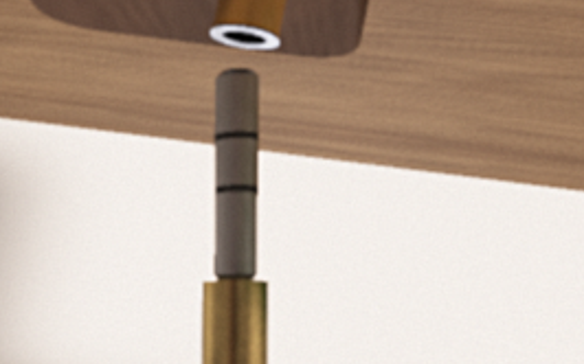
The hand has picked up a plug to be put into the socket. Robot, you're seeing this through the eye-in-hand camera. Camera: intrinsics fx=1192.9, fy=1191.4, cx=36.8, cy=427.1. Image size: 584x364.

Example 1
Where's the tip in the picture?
(237,71)

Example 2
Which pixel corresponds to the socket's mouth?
(244,37)

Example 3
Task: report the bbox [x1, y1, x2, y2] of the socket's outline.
[221, 29, 267, 44]

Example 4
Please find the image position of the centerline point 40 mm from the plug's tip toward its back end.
(234,350)

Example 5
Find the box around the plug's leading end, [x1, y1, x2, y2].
[221, 67, 253, 75]

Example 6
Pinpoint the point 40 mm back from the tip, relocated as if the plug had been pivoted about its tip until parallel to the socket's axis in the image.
(182,345)

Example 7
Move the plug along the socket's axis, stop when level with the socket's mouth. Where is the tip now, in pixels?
(244,37)

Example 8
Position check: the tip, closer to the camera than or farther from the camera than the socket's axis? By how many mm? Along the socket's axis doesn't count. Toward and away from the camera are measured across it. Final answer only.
0.0 mm

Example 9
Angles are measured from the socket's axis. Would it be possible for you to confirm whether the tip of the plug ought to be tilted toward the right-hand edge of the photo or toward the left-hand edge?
It ought to be tilted toward the right-hand edge.

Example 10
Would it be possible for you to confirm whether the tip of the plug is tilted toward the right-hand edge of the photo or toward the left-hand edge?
It is tilted toward the left-hand edge.
